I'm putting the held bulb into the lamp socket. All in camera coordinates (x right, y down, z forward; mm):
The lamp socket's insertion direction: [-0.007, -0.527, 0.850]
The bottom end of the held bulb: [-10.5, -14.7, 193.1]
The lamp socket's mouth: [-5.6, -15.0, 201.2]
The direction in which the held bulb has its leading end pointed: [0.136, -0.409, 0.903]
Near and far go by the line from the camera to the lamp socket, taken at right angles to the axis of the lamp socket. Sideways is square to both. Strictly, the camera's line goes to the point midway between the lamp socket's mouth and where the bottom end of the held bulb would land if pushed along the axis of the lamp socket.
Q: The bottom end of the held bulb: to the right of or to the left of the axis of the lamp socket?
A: Left
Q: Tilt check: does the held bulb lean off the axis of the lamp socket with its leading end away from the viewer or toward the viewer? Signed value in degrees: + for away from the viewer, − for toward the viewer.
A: 7
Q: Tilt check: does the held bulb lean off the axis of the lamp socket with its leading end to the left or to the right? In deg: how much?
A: Right, 9°
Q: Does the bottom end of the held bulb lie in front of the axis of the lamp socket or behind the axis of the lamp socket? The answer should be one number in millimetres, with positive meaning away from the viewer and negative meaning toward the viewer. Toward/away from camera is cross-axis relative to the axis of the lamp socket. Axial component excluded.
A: -4
